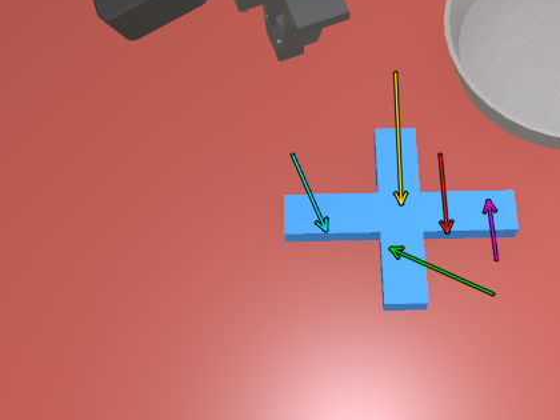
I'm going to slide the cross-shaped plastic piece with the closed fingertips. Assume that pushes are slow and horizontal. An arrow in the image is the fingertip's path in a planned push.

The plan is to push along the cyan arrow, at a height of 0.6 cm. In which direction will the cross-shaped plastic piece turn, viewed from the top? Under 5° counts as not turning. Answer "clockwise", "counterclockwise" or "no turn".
counterclockwise
